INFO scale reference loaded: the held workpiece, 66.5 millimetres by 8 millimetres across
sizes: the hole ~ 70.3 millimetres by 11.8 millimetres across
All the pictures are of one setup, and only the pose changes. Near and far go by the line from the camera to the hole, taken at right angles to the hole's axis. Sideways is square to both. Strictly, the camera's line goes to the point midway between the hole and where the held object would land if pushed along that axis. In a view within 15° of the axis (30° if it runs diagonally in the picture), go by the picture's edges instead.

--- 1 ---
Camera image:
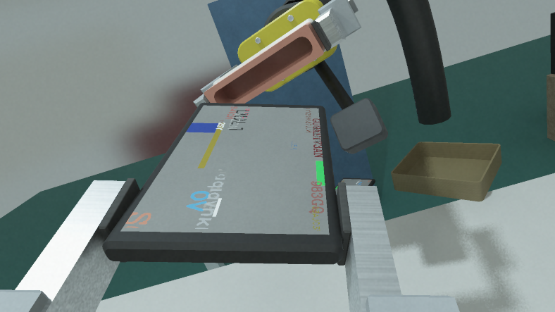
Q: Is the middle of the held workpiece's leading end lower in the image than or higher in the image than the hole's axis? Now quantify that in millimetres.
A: Lower, 11.6 mm
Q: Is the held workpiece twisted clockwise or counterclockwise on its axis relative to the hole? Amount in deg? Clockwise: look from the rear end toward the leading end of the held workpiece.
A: Clockwise, 34°
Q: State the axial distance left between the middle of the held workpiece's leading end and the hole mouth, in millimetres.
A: 30.6 mm

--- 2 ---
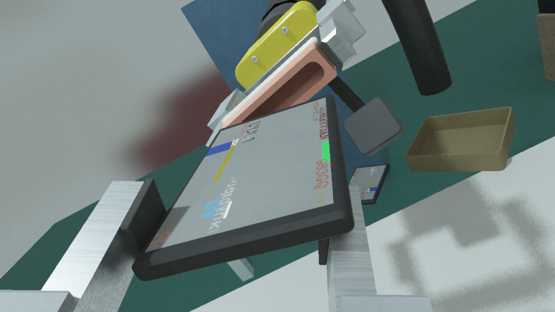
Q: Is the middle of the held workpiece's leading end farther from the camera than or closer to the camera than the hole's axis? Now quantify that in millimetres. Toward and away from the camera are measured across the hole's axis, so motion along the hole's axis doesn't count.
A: Farther, 1.4 mm
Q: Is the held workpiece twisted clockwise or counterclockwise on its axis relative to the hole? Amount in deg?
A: Clockwise, 22°
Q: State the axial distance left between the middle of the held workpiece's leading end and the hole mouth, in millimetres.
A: 9.4 mm

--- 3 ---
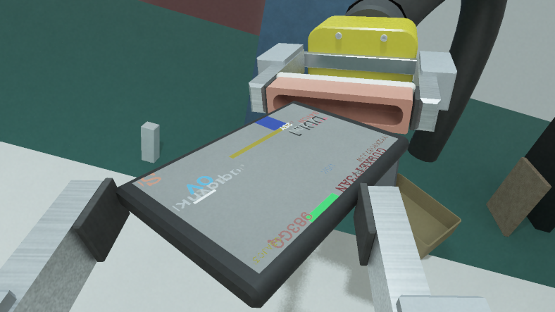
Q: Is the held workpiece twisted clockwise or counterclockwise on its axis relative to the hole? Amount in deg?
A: Clockwise, 2°
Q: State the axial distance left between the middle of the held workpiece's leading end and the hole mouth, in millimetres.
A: 13.2 mm

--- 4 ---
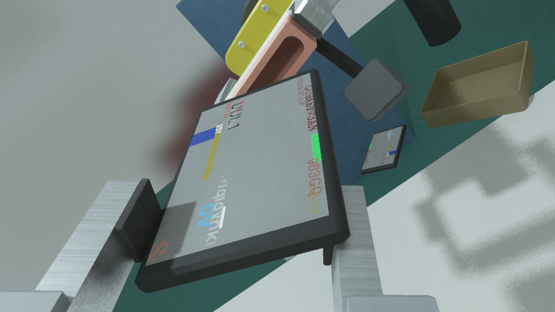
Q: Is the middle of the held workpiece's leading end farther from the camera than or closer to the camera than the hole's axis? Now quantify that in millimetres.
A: Closer, 3.3 mm
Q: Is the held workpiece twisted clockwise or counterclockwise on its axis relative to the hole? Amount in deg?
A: Clockwise, 32°
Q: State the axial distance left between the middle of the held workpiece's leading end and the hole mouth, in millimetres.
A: 12.2 mm

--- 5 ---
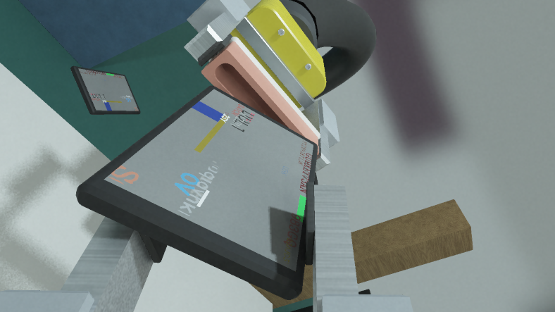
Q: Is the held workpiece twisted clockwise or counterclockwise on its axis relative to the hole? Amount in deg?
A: Counterclockwise, 22°
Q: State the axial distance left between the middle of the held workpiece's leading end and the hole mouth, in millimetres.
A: 5.7 mm

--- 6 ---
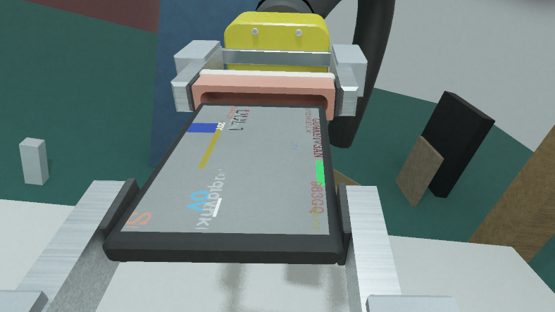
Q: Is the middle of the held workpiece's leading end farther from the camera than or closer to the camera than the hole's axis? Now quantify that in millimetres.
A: 0.0 mm
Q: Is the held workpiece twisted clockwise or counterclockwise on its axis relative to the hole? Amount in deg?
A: 0°
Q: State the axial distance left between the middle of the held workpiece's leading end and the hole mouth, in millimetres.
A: 8.9 mm

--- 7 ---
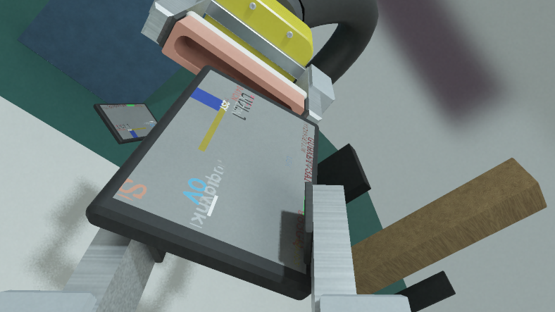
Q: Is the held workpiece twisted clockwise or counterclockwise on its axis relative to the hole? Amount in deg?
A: Counterclockwise, 6°
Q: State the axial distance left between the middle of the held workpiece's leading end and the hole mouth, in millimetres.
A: 9.6 mm

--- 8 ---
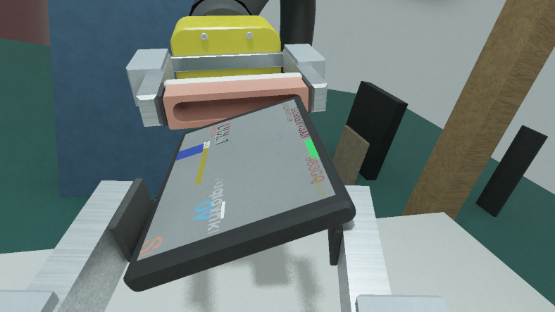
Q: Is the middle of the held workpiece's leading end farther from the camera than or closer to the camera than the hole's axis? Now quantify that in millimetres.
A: Farther, 3.0 mm
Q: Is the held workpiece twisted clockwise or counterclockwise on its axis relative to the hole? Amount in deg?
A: Counterclockwise, 16°
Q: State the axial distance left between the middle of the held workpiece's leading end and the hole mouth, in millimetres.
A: 9.1 mm
